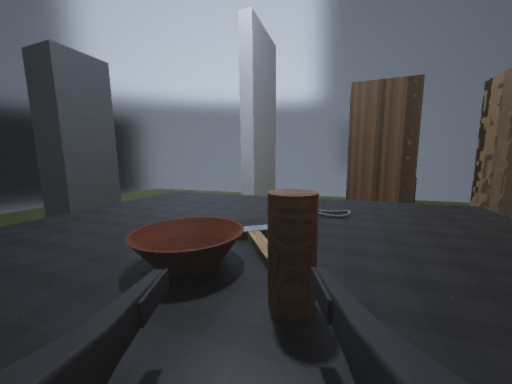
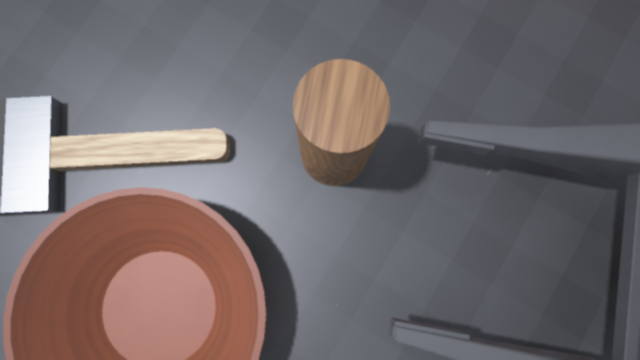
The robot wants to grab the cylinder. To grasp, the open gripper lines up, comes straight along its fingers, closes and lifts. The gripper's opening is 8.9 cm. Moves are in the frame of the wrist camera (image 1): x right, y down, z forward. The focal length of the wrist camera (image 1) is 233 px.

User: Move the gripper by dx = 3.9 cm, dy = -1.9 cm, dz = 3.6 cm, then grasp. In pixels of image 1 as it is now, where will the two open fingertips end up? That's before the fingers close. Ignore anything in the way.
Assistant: (236, 236) and (350, 235)

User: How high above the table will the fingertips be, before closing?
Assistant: 6.1 cm

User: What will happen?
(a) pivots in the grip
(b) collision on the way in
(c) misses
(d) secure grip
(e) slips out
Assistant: d

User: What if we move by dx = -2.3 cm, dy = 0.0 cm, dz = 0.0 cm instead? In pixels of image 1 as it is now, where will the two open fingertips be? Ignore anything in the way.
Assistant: (132, 278) and (273, 276)

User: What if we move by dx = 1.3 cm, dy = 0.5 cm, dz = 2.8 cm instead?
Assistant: (201, 271) and (319, 269)

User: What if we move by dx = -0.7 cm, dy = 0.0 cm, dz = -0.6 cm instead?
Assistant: (153, 281) and (300, 279)

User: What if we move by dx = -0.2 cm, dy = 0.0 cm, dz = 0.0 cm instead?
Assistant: (166, 278) and (307, 276)
